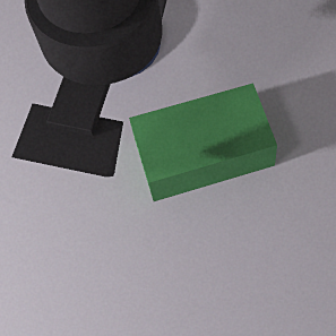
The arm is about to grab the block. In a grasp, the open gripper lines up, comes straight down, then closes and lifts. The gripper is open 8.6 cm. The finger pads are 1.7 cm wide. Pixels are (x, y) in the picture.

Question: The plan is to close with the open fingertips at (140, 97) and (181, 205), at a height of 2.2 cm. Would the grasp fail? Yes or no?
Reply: No
